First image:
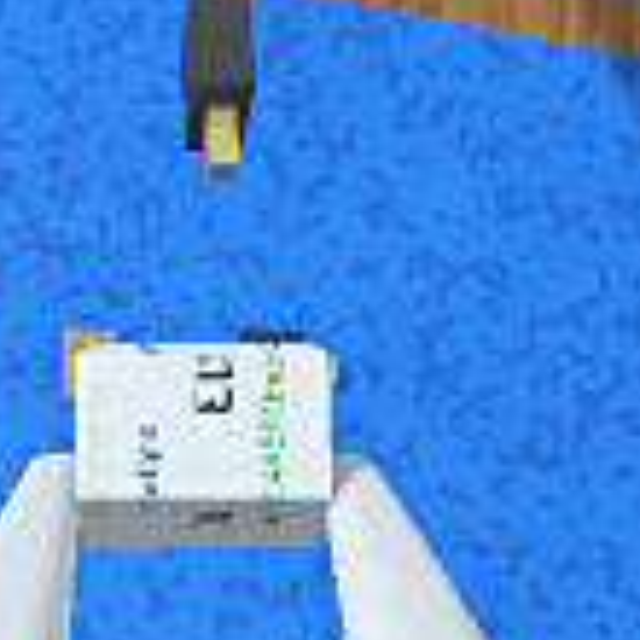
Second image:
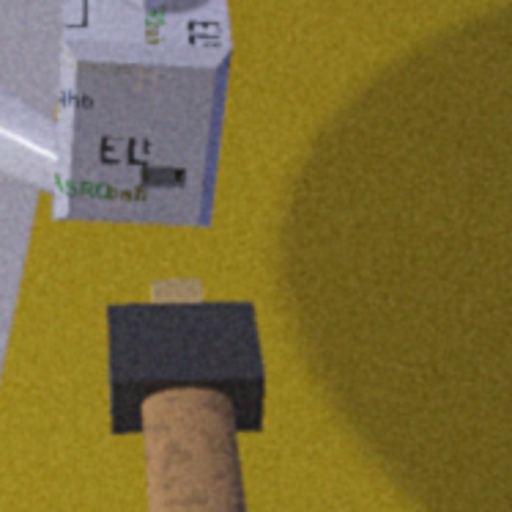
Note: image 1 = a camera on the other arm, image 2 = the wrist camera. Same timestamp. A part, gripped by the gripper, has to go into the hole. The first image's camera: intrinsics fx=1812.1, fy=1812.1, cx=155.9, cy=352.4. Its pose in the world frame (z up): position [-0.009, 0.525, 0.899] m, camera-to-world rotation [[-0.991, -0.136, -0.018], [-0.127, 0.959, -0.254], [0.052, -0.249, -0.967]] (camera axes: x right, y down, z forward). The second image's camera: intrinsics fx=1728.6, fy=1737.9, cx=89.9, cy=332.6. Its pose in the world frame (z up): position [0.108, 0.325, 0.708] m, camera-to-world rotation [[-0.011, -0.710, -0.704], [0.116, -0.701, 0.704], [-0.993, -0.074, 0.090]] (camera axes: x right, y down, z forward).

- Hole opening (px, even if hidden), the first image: (241, 381)
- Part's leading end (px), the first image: (222, 173)
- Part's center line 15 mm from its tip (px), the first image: (215, 53)
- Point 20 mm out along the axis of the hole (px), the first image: (237, 204)
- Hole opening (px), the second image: (163, 178)
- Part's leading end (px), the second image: (175, 291)
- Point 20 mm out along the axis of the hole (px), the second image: (168, 279)
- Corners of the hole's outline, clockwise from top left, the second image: (141, 165), (187, 167), (184, 191), (139, 188)
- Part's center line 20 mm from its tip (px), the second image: (187, 409)
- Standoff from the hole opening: 24.0 mm
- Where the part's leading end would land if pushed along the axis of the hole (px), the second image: (169, 167)
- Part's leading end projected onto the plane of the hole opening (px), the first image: (226, 383)

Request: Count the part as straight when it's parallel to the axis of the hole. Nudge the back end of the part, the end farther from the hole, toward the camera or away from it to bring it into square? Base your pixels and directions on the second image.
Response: Away from it

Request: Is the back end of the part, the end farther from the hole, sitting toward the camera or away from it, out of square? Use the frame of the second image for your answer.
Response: Toward the camera

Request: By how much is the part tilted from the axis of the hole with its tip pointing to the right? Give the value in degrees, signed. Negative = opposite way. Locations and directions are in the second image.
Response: -1.5

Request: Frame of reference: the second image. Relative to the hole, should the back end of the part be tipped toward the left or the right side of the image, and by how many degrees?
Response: Toward the left side, 1.5 degrees

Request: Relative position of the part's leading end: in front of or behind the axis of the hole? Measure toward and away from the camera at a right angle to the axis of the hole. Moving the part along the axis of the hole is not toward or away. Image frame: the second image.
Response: In front

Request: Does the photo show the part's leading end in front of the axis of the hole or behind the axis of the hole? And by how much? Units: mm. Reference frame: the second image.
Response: 1.4 mm in front

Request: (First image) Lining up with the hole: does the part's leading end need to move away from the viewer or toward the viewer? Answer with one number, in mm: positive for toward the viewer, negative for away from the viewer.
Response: 0.5
